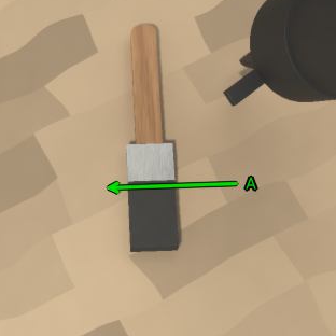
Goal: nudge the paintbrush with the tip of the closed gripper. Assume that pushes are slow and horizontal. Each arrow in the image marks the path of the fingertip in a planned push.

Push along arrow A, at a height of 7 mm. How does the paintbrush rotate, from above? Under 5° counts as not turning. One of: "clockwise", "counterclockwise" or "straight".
clockwise

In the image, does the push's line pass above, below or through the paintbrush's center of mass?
Below it

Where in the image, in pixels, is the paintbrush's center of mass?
(148, 145)

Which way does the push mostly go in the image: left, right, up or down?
left

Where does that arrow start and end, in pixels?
From (236, 183) to (109, 187)
